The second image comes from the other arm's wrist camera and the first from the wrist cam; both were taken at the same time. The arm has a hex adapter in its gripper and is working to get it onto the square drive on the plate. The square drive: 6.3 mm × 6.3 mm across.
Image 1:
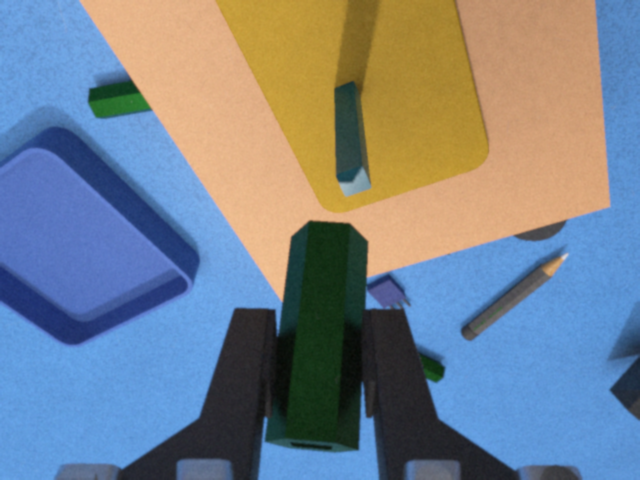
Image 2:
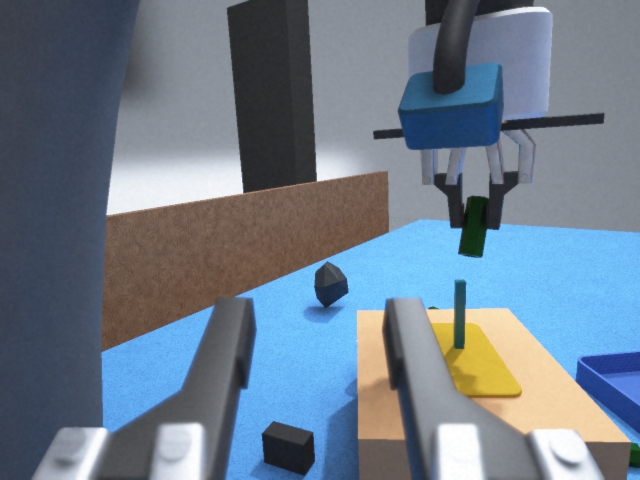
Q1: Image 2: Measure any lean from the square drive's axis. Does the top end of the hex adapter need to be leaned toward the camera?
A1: Yes
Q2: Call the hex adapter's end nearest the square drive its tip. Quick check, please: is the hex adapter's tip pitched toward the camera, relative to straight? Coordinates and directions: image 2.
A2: Yes
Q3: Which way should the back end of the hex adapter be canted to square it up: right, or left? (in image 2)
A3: It should be canted left.
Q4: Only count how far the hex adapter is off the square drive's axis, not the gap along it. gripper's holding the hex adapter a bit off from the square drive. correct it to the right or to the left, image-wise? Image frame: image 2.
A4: to the left
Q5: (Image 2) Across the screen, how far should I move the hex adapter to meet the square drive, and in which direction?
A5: 6 mm to the left
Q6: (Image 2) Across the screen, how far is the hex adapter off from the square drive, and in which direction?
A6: 6 mm to the right
